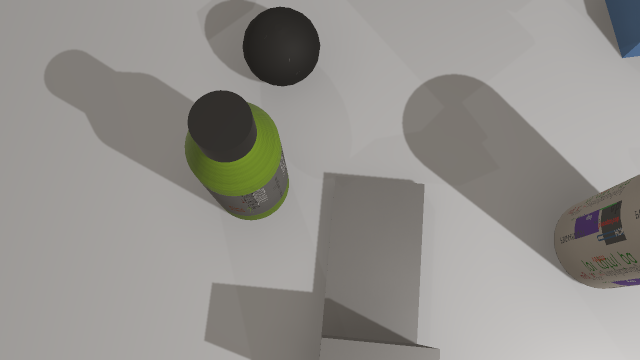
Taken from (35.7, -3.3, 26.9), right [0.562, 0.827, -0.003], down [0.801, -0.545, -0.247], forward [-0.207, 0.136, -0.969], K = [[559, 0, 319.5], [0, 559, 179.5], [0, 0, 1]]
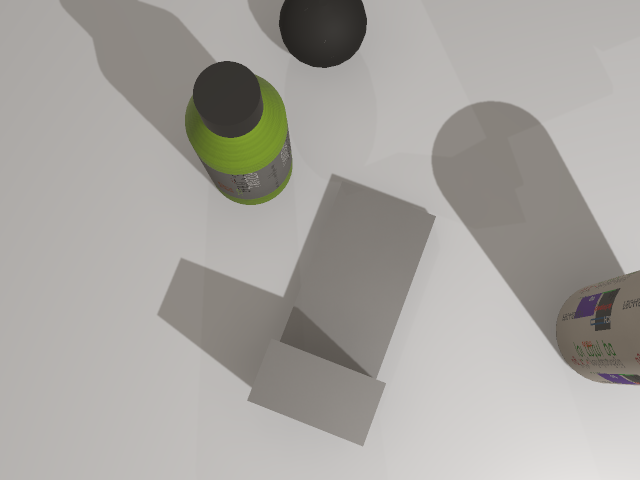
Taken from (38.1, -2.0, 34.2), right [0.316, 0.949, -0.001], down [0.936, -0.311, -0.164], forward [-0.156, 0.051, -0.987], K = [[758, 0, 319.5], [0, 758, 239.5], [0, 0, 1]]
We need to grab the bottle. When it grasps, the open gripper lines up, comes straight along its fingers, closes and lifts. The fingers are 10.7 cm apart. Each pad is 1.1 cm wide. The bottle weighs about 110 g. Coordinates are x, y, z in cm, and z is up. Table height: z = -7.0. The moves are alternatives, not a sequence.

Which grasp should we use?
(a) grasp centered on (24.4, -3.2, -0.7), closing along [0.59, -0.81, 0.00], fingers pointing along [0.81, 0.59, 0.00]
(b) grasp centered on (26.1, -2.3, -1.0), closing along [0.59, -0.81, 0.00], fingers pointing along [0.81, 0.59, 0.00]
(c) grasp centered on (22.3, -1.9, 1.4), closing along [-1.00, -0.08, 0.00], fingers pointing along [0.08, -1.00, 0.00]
(b)
